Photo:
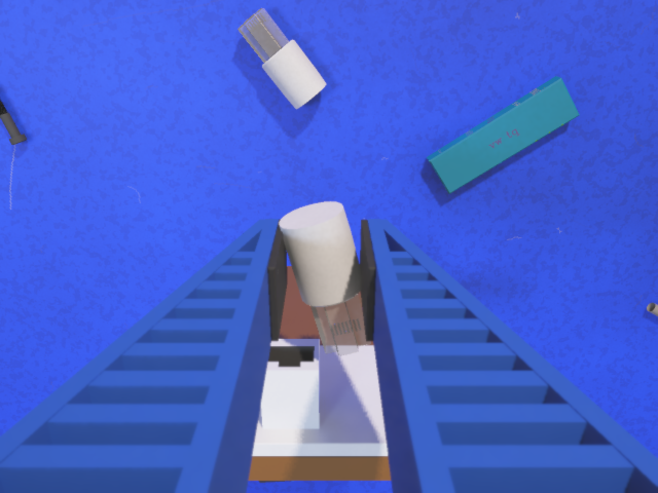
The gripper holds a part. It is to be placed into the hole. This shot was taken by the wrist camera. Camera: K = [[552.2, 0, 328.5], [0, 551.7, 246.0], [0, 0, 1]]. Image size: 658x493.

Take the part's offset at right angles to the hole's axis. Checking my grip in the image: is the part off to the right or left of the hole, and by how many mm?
Right, 15 mm

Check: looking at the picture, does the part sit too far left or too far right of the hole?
Too far right

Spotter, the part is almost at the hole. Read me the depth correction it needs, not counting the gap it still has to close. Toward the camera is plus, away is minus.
-4 mm

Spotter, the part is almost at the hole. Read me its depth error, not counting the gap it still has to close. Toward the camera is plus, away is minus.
+4 mm

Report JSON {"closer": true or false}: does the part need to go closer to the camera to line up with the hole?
{"closer": false}

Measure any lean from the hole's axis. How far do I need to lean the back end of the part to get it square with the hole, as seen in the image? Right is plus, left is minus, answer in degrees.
15°

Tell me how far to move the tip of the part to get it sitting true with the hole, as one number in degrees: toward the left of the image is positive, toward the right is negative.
15°

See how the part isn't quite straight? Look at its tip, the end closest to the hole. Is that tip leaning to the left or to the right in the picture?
Right
